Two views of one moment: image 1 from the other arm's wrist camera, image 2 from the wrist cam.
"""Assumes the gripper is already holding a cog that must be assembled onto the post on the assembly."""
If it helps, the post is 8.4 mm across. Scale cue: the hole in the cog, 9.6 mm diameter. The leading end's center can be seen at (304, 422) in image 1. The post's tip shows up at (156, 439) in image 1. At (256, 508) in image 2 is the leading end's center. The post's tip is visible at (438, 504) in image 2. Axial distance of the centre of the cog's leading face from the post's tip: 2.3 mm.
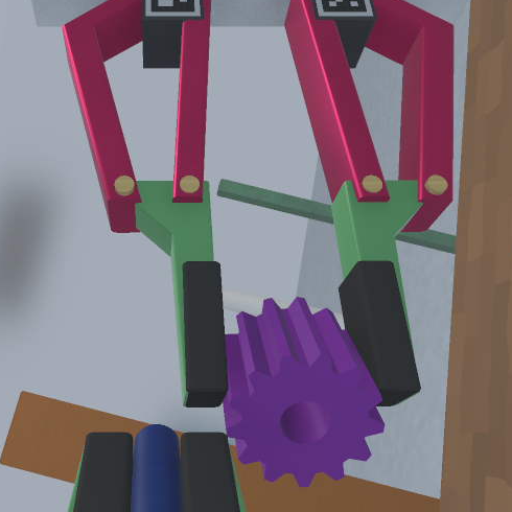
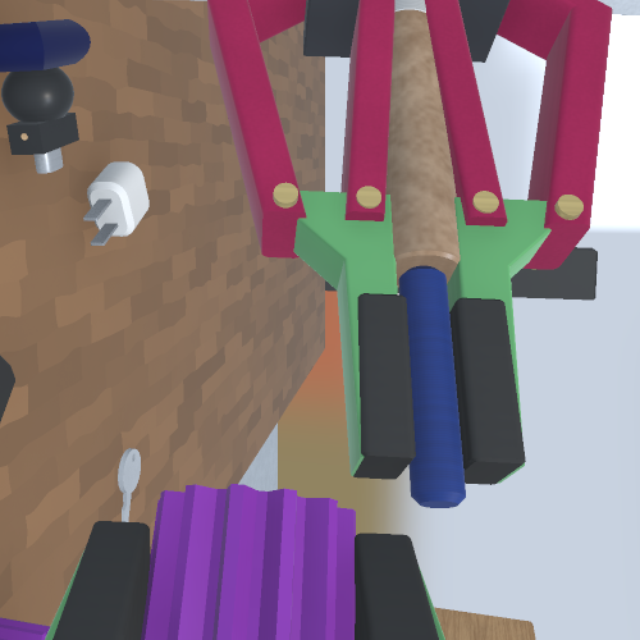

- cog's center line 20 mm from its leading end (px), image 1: (286, 364)
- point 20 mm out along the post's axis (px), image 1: (156, 379)
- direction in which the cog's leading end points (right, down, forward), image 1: [-0.03, 0.29, -0.96]
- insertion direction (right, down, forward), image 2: [0.05, -0.87, 0.48]
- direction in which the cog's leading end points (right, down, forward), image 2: [0.08, -0.86, 0.50]
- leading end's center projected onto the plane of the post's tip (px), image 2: (256, 492)
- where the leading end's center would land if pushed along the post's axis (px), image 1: (307, 430)
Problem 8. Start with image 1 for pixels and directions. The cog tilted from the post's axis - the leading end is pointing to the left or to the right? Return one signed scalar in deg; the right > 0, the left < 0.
-2
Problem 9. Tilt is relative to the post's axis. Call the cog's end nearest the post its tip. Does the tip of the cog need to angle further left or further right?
Further right
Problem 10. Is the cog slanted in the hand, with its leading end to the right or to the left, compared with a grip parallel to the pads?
left
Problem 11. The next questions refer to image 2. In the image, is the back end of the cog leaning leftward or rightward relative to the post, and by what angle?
Leftward, 2°
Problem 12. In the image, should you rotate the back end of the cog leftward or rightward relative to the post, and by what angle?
Rightward, 2°
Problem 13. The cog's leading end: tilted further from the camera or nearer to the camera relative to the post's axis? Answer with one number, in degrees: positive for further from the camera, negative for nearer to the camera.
1
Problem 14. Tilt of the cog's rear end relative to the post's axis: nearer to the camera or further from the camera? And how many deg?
nearer, 1°
